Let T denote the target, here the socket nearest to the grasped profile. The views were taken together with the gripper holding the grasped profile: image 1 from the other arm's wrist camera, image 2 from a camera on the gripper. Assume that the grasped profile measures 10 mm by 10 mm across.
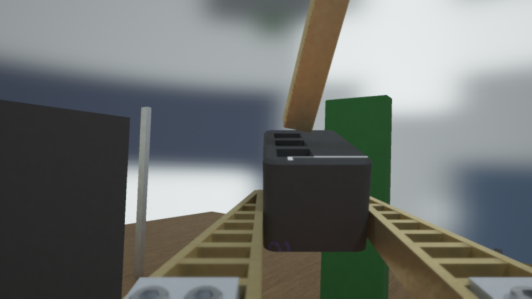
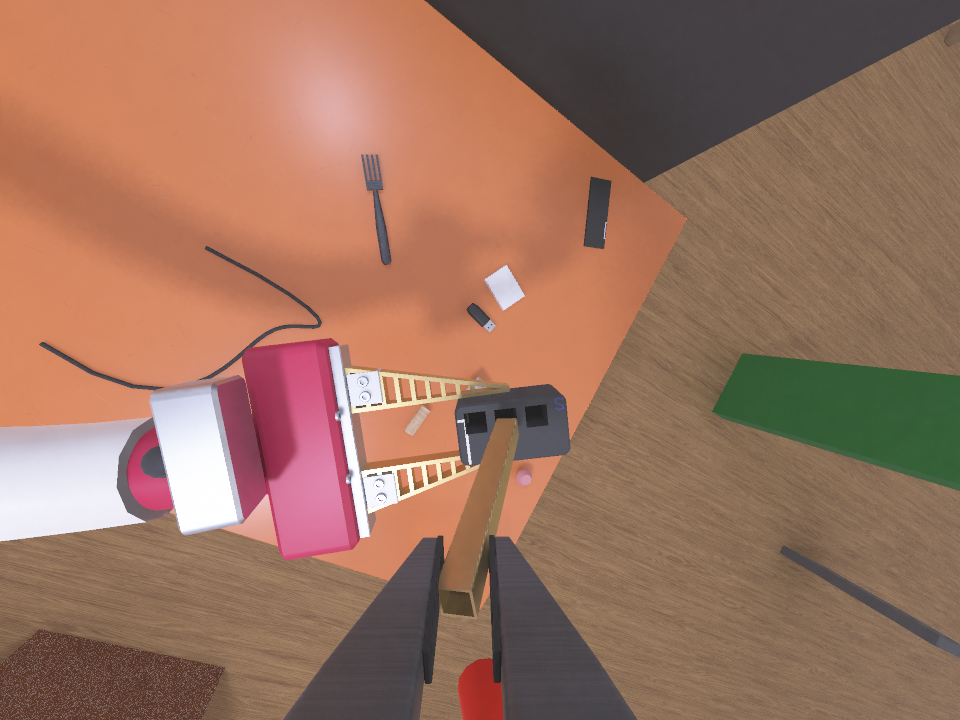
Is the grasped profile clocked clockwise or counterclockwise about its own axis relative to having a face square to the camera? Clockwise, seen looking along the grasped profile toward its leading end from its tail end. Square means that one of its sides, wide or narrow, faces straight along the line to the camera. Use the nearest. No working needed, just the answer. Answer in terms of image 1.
counterclockwise

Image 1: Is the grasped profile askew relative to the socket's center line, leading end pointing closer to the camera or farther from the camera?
farther

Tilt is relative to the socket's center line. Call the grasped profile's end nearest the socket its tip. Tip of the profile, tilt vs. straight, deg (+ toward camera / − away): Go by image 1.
-13.5°

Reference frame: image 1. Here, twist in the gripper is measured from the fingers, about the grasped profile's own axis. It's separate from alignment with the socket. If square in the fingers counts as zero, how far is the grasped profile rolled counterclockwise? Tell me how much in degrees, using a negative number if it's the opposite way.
+8.2

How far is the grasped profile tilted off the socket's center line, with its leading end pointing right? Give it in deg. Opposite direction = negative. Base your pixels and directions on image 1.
-12.5

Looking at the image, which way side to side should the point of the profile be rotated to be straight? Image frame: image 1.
Right
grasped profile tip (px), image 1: (296, 124)
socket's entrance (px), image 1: (290, 143)
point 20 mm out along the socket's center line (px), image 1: (291, 86)
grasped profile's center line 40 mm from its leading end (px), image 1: (328, 2)
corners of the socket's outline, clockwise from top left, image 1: (274, 140), (304, 140), (307, 146), (275, 146)
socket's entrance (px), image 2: (506, 419)
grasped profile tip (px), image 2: (507, 427)
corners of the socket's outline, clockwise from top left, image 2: (494, 410), (515, 407), (518, 428), (496, 431)
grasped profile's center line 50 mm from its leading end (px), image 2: (486, 499)
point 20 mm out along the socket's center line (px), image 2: (509, 432)
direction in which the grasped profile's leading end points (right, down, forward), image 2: [0.22, -0.33, 0.92]
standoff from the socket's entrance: 6.6 mm
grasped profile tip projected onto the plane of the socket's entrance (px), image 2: (506, 423)
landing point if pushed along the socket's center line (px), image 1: (296, 143)
